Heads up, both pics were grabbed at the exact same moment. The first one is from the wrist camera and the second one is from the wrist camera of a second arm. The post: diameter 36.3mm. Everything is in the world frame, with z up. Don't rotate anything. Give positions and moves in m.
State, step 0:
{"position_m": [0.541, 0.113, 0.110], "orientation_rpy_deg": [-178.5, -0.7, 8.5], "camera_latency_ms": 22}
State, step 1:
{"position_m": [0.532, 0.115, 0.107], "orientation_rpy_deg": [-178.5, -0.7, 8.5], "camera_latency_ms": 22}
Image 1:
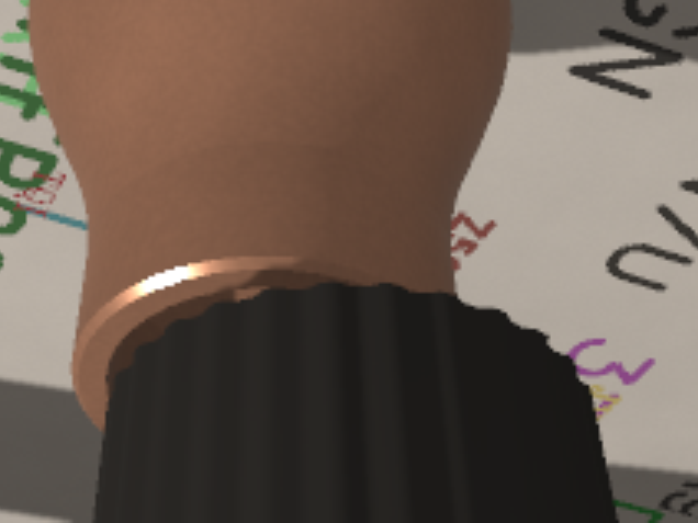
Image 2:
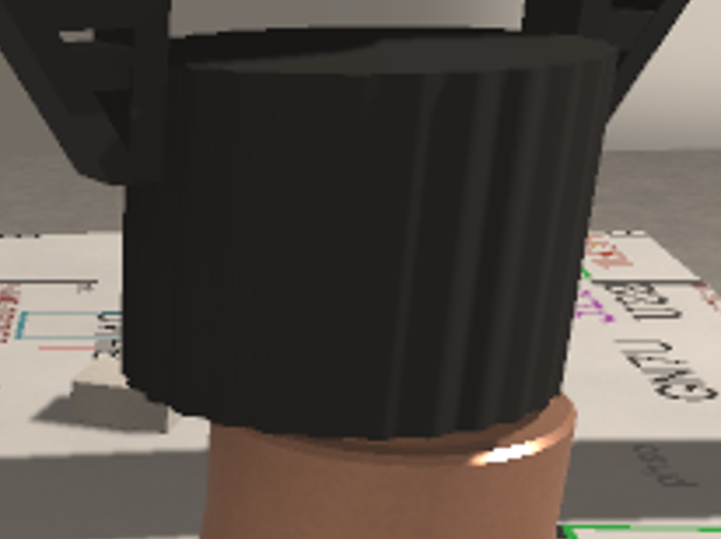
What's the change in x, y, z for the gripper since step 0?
[-0.009, 0.002, -0.003]
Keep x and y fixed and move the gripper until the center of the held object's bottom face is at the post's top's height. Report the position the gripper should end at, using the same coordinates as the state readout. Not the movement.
[0.532, 0.115, 0.103]
